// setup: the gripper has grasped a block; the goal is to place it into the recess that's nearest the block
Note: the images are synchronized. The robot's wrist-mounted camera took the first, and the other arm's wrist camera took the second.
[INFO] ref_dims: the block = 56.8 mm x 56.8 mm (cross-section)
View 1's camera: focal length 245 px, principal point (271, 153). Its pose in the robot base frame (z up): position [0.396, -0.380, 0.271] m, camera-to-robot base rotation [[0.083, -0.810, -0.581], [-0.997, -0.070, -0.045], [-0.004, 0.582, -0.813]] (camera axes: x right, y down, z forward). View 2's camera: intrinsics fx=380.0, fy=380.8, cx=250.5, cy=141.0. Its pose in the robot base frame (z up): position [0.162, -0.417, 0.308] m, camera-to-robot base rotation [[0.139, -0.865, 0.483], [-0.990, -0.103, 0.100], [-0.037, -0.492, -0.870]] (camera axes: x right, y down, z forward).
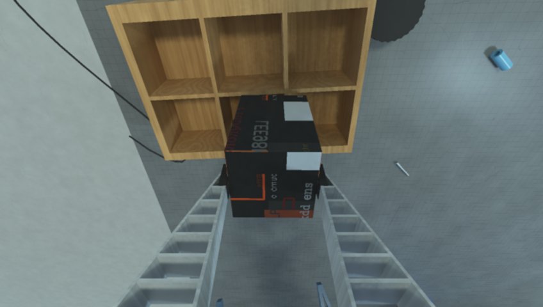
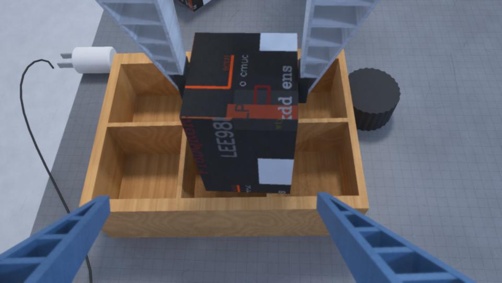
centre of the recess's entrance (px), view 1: (254, 124)
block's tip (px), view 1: (273, 123)
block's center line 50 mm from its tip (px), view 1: (273, 153)
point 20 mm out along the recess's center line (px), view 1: (253, 135)
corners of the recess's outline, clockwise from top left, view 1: (218, 96), (284, 93), (286, 148), (229, 150)
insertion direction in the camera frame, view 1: [0.00, -0.58, 0.81]
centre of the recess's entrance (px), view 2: (225, 159)
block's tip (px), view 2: (250, 155)
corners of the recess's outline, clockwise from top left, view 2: (187, 125), (265, 123), (266, 196), (180, 198)
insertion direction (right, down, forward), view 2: [0.04, 0.49, 0.87]
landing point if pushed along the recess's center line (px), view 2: (250, 157)
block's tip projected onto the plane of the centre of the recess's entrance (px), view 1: (273, 122)

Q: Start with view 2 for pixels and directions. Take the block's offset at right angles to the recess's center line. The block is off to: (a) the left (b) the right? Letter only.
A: b

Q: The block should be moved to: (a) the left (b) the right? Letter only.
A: a

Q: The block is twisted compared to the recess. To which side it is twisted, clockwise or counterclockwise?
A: Clockwise

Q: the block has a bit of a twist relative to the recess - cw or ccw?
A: cw

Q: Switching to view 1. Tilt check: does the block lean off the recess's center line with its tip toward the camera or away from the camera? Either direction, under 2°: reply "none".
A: none

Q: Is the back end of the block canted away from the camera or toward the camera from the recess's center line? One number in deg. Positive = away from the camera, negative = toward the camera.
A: -1

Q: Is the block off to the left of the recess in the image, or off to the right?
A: It's off to the right.

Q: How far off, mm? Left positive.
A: -17.9 mm
